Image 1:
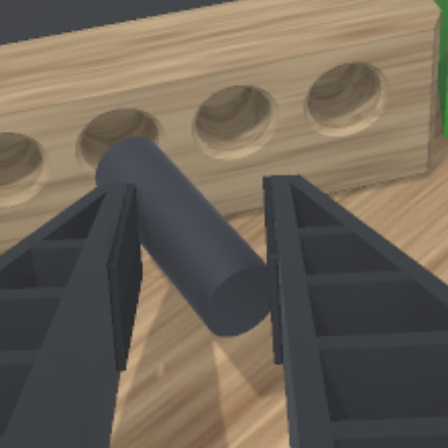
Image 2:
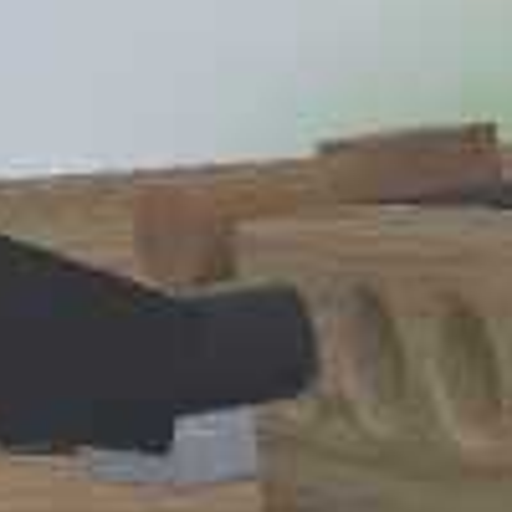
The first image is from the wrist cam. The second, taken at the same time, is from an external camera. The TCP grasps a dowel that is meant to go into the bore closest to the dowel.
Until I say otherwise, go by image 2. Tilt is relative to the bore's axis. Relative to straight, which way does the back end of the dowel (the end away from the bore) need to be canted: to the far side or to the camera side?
Far side

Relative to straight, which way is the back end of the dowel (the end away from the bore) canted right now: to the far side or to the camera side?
Camera side

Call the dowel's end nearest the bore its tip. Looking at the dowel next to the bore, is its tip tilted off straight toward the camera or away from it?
Its tip is tilted off away from the camera.

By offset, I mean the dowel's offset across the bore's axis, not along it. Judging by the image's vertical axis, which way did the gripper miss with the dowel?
Up

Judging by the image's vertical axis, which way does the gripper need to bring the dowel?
Down

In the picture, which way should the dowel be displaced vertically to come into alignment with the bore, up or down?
Down
